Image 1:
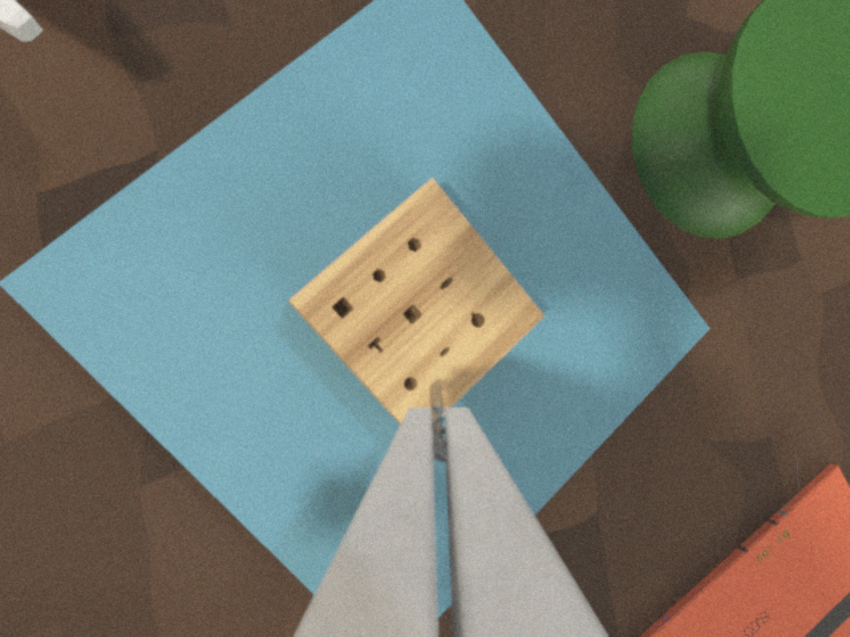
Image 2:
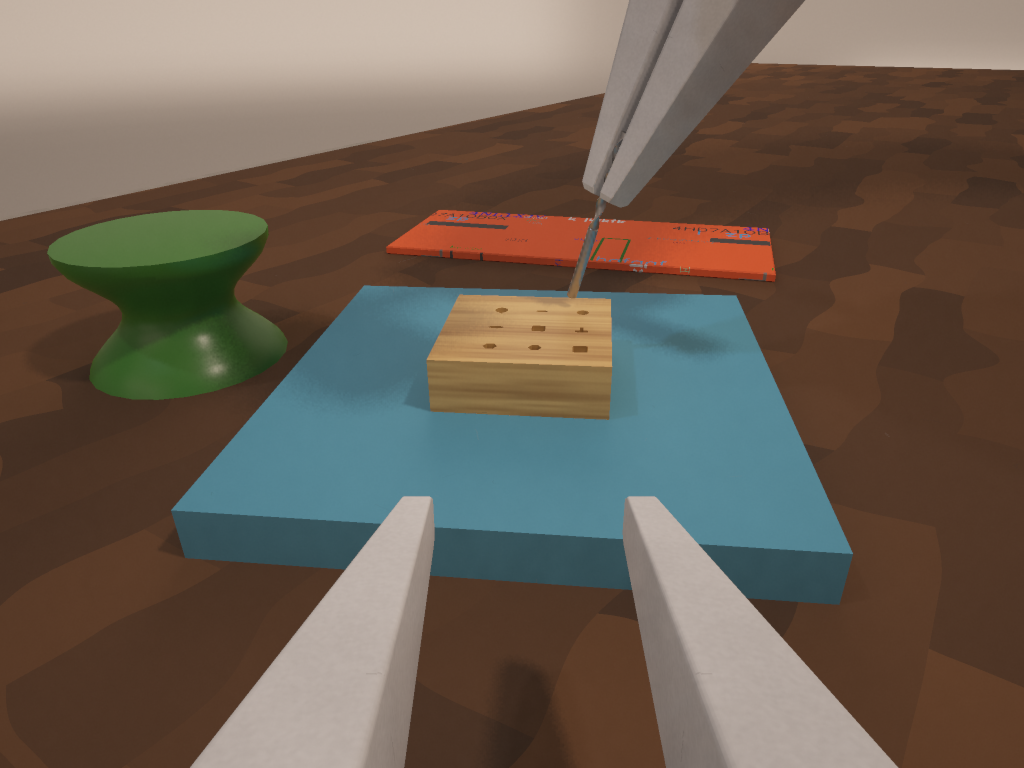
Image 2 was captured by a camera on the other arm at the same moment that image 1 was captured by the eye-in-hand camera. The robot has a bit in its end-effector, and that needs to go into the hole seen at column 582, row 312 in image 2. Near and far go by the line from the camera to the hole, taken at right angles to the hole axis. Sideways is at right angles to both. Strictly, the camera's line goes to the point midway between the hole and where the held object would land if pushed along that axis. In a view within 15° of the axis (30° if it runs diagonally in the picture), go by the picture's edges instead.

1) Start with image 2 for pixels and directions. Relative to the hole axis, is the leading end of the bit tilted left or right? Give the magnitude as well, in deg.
15° left
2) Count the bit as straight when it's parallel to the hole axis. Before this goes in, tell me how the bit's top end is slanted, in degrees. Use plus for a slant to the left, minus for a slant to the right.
-15°
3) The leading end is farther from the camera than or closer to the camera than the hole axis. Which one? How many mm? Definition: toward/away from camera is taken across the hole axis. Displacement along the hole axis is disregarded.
4 mm farther
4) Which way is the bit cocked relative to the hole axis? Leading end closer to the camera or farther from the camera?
Farther
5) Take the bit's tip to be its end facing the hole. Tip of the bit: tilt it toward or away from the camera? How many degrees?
Toward, 5°
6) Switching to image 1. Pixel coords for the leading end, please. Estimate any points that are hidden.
(435, 387)
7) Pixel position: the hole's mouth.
(410, 383)
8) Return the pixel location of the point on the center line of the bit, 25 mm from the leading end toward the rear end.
(437, 414)
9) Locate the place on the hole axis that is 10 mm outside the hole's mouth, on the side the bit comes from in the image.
(420, 388)
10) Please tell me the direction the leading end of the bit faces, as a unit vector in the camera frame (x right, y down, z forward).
[0.00, -0.11, 0.99]
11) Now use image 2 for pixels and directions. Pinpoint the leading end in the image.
(571, 296)
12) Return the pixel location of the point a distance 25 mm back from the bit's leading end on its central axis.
(595, 221)
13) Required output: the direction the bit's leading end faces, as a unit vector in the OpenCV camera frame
[-0.23, 0.80, 0.55]
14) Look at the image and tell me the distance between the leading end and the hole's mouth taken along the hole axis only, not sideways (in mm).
3
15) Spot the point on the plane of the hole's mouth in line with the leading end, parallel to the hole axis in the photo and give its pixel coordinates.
(571, 306)
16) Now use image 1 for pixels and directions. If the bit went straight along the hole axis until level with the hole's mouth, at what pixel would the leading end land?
(431, 386)
